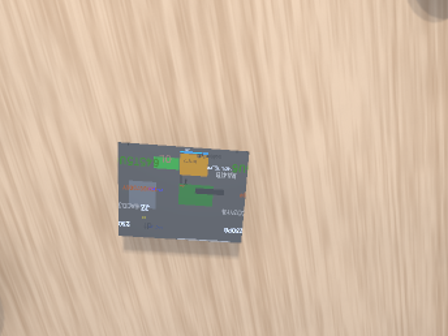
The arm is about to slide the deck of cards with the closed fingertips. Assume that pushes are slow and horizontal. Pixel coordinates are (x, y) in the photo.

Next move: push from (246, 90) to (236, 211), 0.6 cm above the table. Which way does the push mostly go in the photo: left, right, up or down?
down

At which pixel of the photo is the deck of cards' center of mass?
(182, 194)

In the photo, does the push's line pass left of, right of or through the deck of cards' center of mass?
Right of it

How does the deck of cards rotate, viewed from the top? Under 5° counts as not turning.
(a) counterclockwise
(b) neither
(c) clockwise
c
